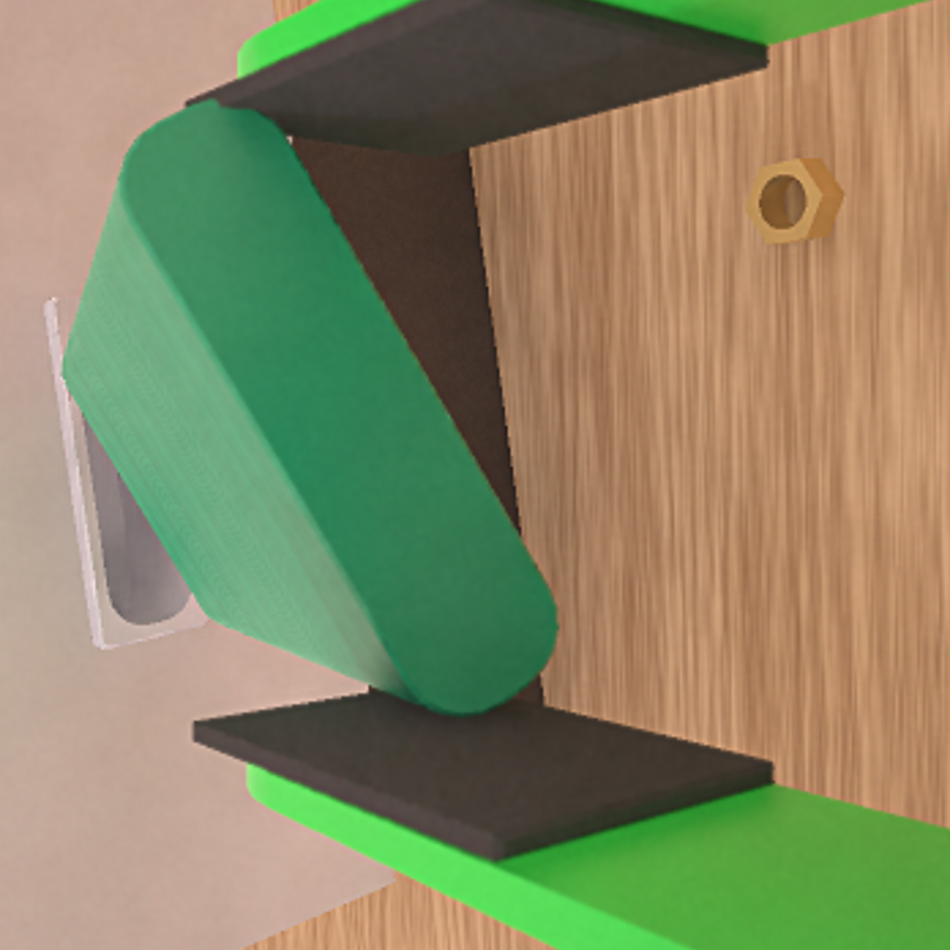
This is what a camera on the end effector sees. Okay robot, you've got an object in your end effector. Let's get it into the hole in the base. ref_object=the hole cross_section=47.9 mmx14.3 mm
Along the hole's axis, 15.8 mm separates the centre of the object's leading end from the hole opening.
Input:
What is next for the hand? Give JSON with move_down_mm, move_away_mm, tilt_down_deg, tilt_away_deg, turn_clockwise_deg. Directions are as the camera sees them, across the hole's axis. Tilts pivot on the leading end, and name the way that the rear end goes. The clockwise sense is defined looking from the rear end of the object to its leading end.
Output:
{"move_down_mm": -2.0, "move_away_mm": 2.2, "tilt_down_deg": 2, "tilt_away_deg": 22, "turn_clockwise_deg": 22}
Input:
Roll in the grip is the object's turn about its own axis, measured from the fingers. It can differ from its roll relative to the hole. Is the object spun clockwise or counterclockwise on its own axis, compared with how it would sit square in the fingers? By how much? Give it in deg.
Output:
counterclockwise, 30 degrees
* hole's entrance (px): (134, 465)
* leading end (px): (173, 476)
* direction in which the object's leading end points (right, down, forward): [-0.28, 0.08, 0.96]
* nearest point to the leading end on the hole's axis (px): (186, 460)
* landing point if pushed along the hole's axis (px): (122, 480)
